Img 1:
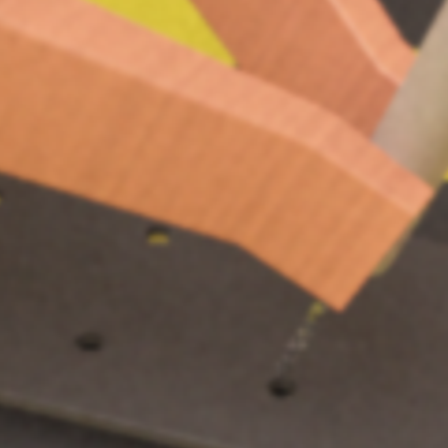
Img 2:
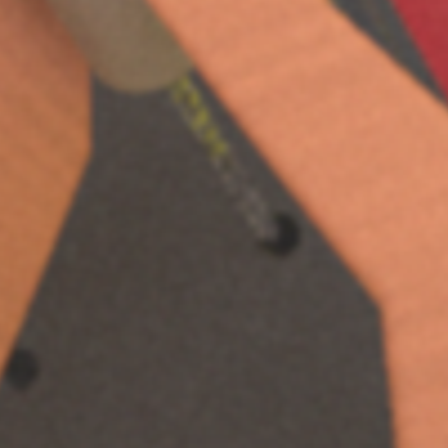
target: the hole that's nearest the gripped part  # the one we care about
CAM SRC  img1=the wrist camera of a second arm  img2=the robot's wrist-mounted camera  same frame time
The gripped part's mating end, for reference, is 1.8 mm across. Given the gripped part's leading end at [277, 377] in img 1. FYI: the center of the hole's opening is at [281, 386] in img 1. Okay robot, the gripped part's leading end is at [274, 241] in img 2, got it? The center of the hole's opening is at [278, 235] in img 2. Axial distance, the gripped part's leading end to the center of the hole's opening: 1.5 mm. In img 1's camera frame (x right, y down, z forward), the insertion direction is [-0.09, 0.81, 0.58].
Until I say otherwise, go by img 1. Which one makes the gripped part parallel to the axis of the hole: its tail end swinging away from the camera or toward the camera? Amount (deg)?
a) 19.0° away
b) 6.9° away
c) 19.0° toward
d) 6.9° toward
a

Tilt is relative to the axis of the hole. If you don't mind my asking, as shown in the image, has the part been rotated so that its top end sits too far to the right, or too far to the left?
Its top end sits 14.1° too far to the right.

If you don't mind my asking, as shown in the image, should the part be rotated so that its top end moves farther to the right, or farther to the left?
Its top end should move 14.1° farther to the left.
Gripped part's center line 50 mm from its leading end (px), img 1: [384, 197]
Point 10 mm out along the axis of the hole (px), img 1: [285, 337]
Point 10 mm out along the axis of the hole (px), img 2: [238, 229]
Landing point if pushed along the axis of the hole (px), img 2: [279, 242]
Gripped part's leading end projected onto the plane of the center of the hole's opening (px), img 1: [277, 384]
